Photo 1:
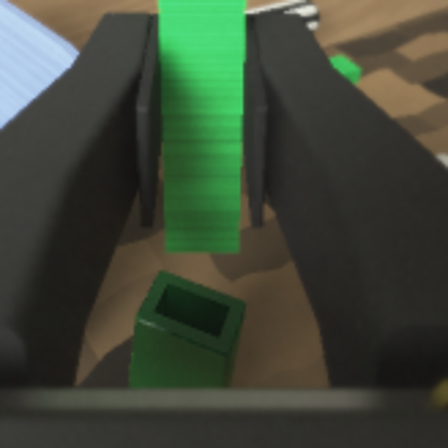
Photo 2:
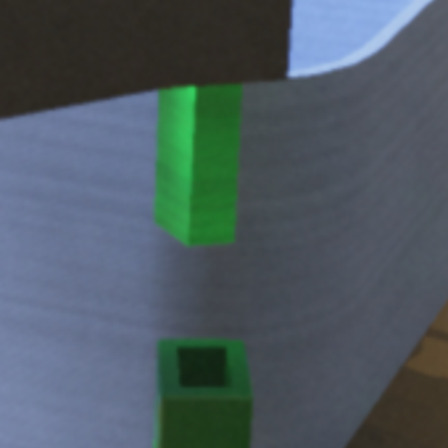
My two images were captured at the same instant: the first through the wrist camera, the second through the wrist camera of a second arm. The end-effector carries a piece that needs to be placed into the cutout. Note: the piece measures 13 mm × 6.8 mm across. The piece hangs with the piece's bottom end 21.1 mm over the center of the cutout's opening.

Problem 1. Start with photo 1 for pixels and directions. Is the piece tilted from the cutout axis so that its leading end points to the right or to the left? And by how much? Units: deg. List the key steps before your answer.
Leading end at [202, 238]
30 mm back along its center line: [202, 94]
If it were straight, that would be at [223, 100]
The difference has a component of 21.7 px to the left
At about 6.08 px/mm, that's 21.7 / 6.08 = 3.6 mm
Its upper end leans asin(3.6 / 30) = 7° that way, so its leading end points to the right
Answer: right, 7°
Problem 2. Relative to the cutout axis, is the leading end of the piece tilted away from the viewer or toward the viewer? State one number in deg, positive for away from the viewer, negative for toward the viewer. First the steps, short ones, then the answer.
If it were straight, the piece would be seen about 45° from end-on
It's seen about 48° from end-on
Its upper end leans 48 - 45 = 3° away from the viewer, so its leading end points toward the viewer
Answer: -3
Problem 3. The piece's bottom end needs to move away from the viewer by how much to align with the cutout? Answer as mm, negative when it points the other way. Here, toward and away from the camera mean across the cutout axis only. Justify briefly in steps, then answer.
Photo 1: leading end at [202, 238], cutout at [192, 309]
Photo 2: leading end at [193, 232], cutout at [204, 366]
Let g be the gap along the axis, d the offset away from photo 1's camera, and s the offset to the right in photo 1
s ≈ -0.2 mm
In photo 1 it looks 11.6 mm out along the axis: 0.64 g + 0.77 d = 11.6
In photo 2 it looks -2.3 mm across the axis (right is positive): 0.96 d + 0.29 s = -2.3
Solving: g = 20.9 mm, d = -2.3 mm
Answer: 2.3
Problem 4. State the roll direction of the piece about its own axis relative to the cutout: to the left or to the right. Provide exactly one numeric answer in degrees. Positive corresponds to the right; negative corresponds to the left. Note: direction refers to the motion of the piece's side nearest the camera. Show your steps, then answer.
Across its leading end, its midline runs from [166, 238] to [237, 238]
Matched to the cutout, that would run from [169, 230] to [236, 247]
So it's rolled about 19° to the right
Answer: 19
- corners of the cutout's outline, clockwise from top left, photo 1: [167, 282], [230, 306], [219, 338], [153, 311]
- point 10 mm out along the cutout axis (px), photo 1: [198, 272]
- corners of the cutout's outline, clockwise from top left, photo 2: [176, 345], [226, 346], [232, 387], [180, 387]
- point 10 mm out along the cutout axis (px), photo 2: [206, 303]
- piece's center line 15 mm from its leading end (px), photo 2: [198, 125]
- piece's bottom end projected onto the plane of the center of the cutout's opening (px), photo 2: [187, 367]
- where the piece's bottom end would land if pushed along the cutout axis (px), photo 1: [189, 319]
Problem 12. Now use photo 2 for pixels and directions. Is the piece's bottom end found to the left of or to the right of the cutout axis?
left
